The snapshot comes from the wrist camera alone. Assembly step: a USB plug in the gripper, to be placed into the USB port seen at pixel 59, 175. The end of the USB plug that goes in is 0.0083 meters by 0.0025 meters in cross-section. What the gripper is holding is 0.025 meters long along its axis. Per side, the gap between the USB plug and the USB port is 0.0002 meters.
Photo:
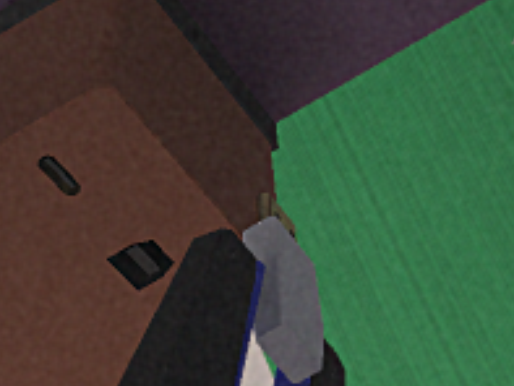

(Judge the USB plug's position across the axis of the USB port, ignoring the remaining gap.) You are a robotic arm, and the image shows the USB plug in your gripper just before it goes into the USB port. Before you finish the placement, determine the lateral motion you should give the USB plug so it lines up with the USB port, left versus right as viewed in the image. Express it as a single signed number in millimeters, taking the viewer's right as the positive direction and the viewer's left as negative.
-30.2 mm

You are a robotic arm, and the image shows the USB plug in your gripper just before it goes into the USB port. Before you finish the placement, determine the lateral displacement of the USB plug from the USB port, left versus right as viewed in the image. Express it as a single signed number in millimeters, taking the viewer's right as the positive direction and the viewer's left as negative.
+30.2 mm

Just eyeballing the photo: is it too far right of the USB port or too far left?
It's too far right.

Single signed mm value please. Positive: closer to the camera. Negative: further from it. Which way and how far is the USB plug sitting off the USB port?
10.8
